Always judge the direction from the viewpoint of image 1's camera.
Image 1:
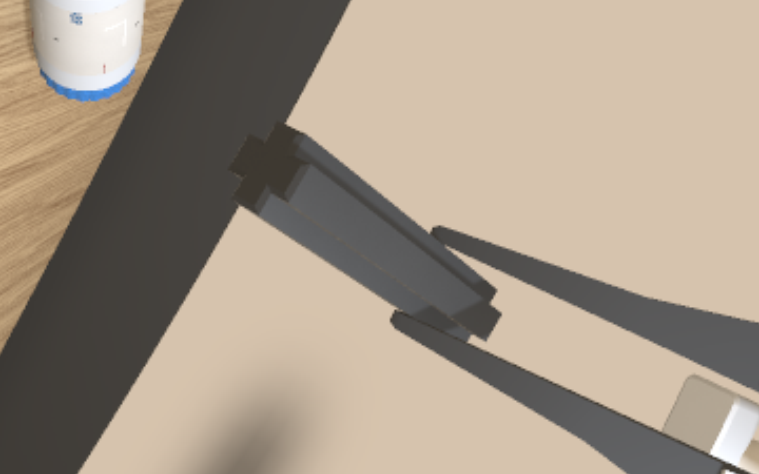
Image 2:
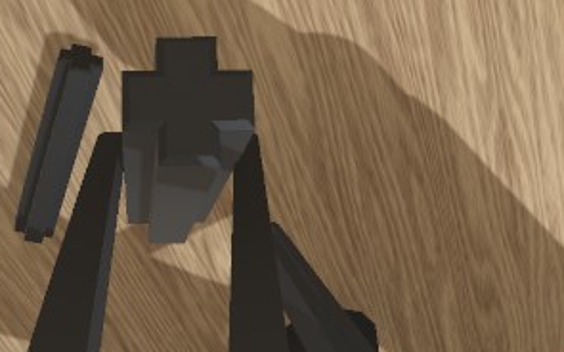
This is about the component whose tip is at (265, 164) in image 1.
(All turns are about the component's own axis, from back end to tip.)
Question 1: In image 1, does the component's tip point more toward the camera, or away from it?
Toward
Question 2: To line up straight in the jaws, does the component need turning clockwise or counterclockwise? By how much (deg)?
3 degrees counterclockwise
